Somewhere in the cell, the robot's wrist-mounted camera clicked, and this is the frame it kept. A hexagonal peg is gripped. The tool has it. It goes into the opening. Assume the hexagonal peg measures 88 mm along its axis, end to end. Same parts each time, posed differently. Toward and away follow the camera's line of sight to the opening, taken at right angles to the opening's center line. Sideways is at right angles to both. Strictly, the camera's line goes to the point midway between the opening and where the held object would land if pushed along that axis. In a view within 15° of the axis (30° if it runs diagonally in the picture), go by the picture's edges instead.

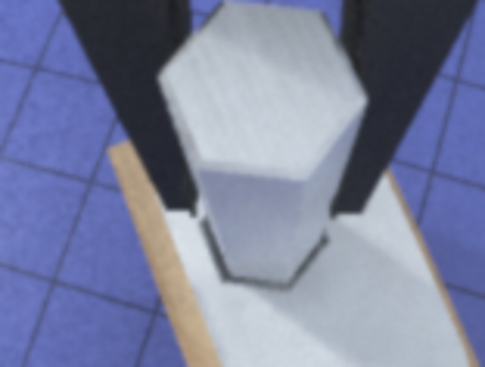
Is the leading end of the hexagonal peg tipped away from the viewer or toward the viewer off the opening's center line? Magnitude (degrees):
8° away
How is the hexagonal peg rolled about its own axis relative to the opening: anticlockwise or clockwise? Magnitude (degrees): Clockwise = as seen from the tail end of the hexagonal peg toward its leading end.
1° anticlockwise
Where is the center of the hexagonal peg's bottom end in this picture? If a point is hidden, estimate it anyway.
(265, 232)
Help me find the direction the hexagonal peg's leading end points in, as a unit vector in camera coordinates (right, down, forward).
[0.04, 0.08, 1.00]

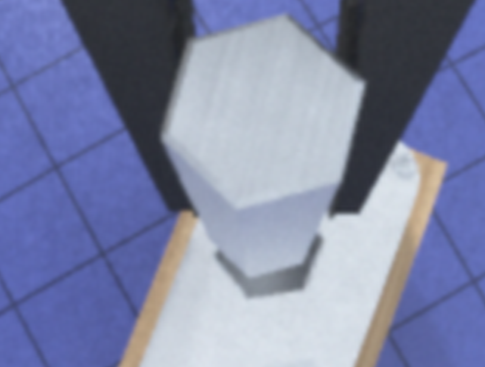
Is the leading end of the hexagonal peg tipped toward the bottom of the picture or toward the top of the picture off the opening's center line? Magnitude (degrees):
3° up
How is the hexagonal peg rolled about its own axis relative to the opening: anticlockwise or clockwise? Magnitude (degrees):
7° anticlockwise
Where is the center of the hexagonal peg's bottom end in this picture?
(262, 225)
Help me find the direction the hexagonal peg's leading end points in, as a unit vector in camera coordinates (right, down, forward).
[0.03, 0.04, 1.00]

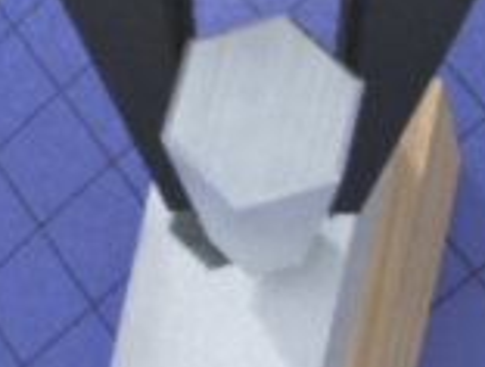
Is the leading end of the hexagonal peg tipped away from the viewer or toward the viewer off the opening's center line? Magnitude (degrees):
14° away
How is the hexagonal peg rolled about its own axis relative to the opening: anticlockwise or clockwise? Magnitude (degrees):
1° clockwise
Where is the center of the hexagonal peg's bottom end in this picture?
(262, 225)
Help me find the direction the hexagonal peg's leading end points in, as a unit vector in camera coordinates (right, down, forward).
[0.03, 0.04, 1.00]

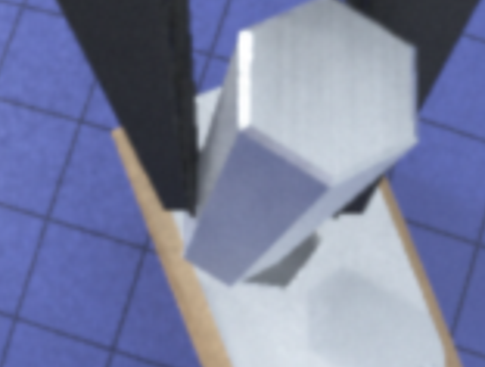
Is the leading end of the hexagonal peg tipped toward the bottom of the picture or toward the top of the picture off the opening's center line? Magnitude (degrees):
3° down
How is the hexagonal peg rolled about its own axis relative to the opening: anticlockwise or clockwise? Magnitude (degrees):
23° clockwise
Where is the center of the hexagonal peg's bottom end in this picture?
(230, 233)
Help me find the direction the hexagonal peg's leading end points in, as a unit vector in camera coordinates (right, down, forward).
[-0.12, 0.09, 0.99]

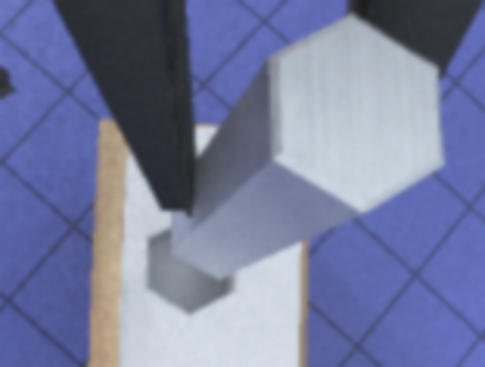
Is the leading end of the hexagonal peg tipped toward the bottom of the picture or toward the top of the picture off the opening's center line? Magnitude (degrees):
0°
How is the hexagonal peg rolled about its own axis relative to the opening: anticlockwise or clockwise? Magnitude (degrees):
3° anticlockwise
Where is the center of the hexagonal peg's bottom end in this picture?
(217, 225)
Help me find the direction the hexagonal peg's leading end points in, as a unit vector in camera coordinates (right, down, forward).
[-0.19, 0.04, 0.98]

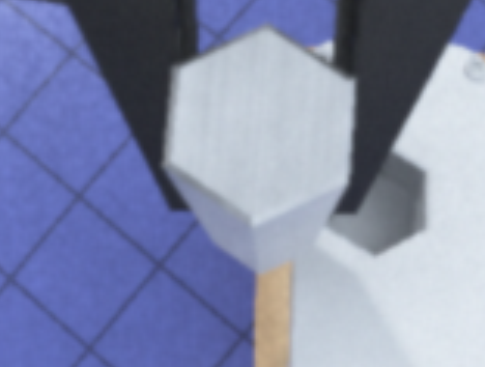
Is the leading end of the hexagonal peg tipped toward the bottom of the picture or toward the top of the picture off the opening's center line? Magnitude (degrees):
2° up
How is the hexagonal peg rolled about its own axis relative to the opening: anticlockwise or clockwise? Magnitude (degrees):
4° clockwise
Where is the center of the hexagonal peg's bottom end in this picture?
(264, 220)
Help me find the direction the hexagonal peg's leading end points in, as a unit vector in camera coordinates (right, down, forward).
[0.04, 0.01, 1.00]

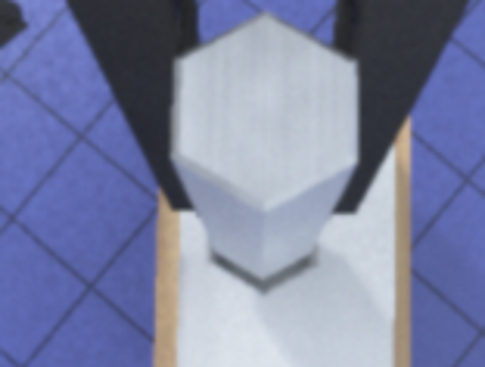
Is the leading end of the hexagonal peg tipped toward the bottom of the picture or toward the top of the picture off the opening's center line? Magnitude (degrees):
0°
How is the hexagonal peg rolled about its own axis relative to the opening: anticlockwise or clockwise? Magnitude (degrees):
0°
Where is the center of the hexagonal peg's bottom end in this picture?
(263, 225)
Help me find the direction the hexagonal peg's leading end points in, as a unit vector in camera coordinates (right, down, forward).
[0.03, 0.04, 1.00]

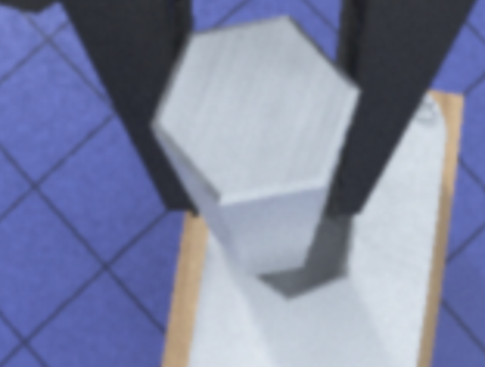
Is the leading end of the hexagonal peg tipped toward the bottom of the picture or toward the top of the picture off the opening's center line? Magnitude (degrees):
0°
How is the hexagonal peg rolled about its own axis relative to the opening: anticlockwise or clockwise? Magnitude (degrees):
11° clockwise
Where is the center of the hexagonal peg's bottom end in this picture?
(266, 225)
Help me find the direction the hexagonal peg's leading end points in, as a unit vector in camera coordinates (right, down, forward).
[0.05, 0.04, 1.00]
